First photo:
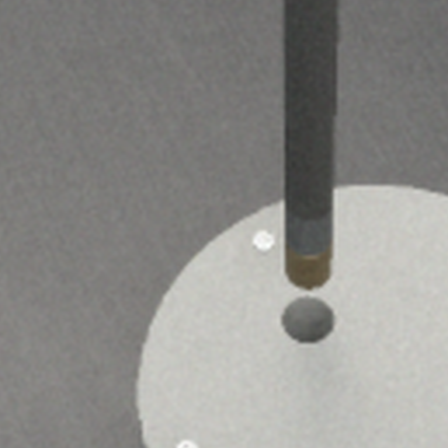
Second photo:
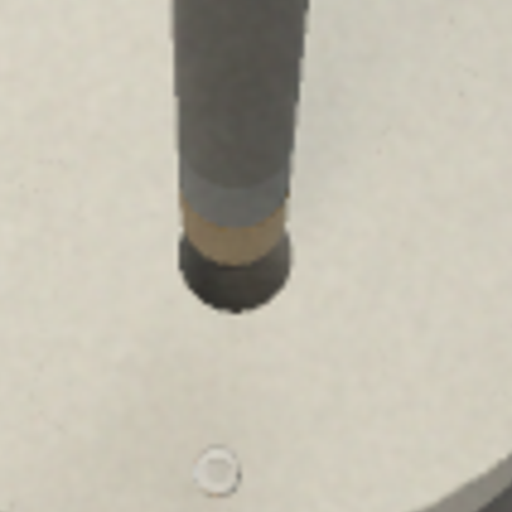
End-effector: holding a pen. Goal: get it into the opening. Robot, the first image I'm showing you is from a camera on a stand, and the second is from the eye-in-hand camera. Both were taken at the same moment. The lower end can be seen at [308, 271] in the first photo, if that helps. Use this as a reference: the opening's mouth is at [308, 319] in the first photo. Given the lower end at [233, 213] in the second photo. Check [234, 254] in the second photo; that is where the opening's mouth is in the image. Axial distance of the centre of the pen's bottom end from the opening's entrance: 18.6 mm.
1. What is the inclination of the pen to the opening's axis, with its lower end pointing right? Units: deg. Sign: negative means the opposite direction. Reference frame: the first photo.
1
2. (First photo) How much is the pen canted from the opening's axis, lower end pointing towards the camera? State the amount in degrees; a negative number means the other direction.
0
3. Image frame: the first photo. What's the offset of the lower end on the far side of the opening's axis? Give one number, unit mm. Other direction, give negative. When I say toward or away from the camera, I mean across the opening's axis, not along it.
0.6
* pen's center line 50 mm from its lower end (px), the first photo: [309, 135]
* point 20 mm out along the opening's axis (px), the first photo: [309, 270]
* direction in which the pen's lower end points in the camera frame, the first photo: [0.01, 0.42, 0.91]
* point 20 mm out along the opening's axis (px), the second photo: [234, 202]
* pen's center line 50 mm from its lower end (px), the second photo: [238, 45]
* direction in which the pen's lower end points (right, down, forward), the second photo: [0.02, 0.47, 0.88]
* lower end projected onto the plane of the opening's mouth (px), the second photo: [233, 262]
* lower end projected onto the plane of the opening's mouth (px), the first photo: [306, 317]
